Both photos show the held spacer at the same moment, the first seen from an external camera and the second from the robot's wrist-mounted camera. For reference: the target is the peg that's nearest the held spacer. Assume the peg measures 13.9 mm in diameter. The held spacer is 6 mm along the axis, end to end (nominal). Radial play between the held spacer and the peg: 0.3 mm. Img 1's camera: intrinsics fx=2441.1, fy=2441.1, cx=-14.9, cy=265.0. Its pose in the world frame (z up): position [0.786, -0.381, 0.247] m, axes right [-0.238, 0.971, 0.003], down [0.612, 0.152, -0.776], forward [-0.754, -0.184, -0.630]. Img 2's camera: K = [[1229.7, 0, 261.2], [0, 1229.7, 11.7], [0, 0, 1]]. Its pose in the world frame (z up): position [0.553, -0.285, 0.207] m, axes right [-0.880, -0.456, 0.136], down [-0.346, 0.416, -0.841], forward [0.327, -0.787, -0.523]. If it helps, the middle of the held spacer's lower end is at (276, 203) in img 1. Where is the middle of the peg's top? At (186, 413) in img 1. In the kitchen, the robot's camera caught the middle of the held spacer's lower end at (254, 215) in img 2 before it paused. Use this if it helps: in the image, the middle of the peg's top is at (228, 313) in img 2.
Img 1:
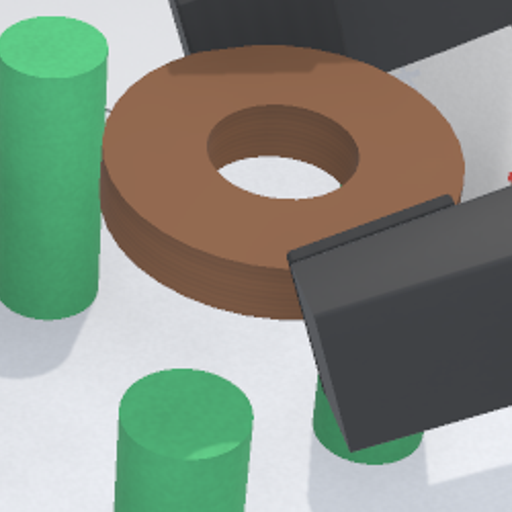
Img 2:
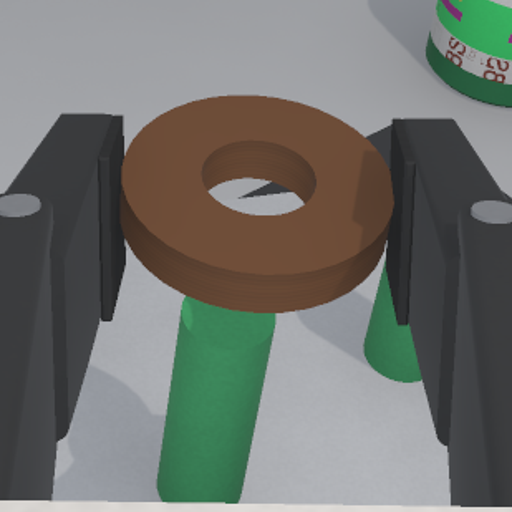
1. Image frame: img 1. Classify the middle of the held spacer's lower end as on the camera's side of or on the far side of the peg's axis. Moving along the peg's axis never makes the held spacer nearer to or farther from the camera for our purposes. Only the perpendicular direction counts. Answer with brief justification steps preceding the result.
Img 1: leading end at (276, 203), peg at (186, 413)
Img 2: leading end at (254, 215), peg at (228, 313)
Let g be the gap along the axis, d the offset away from img 1's camera, and s the offset to the right in img 1
s ≈ 7.2 mm
In img 1 it looks 21.0 mm out along the axis: 0.74 g + 0.67 d - 0.01 s = 21.0
In img 2 it looks 1.1 mm across the axis (right is positive): 0.96 d - 0.26 s = 1.1
Solving: g = 25.7 mm, d = 3.1 mm
Final answer: Far side

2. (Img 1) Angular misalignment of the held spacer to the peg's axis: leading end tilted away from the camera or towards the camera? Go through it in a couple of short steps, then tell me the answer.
Leading end at (276, 203)
10 mm back along its center line: (286, 121)
If it were straight, that would be at (284, 119)
The difference has a component of 1.9 px towards the camera
At about 6.14 px/mm, that's 1.9 / 6.14 = 0.3 mm
Its top leans asin(0.3 / 10) = 2° that way, so its leading end points away from the camera
Final answer: Away
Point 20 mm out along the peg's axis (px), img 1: (197, 262)
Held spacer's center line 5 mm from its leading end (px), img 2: (257, 185)
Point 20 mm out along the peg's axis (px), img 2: (246, 208)
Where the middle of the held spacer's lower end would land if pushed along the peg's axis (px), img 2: (229, 354)
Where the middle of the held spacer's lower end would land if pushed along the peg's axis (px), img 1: (257, 399)
